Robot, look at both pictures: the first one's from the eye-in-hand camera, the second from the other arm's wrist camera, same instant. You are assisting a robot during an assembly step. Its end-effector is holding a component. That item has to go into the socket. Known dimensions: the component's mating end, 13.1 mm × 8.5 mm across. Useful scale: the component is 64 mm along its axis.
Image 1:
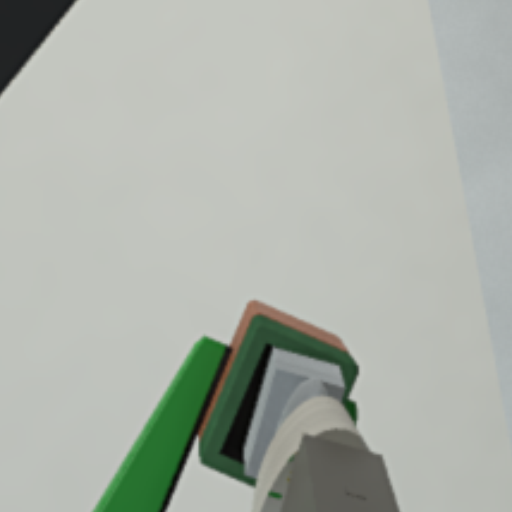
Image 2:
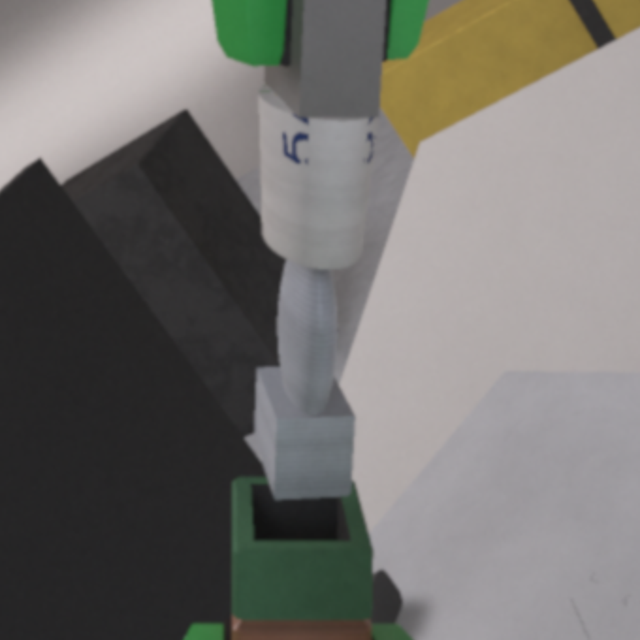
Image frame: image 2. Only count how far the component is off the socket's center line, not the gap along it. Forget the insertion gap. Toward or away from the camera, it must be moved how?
Toward the camera
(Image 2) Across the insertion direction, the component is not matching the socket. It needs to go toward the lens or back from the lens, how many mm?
Toward the lens, 2.2 mm.
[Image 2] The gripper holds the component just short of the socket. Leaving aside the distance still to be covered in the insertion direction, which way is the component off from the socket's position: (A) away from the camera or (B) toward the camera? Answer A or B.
A
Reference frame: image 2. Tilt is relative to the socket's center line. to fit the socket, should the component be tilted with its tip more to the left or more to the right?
right
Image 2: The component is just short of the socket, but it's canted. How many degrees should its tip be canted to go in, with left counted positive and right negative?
-2°
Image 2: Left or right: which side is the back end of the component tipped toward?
Right
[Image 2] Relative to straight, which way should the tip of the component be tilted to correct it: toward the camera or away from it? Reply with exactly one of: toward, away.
toward
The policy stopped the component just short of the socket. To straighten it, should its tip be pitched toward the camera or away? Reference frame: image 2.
Its tip should be pitched toward the camera.
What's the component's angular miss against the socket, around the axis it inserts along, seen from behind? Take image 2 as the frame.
8 degrees counterclockwise
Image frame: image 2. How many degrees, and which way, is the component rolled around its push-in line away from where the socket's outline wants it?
8° counterclockwise.
